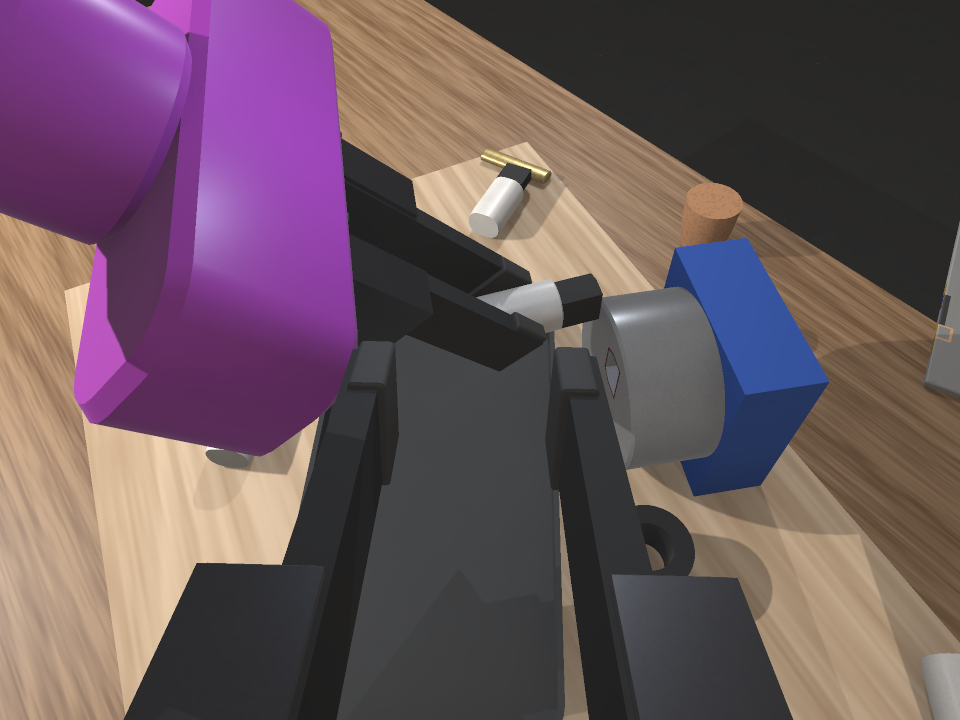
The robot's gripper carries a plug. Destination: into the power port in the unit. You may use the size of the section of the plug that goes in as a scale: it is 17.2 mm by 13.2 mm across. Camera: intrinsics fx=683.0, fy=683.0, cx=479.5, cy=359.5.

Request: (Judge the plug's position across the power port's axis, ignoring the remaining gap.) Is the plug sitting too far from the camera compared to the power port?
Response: No
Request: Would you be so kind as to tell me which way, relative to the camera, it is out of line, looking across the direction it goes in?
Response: Toward the camera
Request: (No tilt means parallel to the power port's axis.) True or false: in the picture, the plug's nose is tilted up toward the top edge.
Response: True
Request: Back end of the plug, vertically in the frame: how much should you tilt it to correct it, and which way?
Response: 6°, up
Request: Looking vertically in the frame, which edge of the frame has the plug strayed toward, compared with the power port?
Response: The top edge
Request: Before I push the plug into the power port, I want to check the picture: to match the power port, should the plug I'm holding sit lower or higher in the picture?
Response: lower
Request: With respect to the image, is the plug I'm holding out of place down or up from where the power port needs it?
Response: up
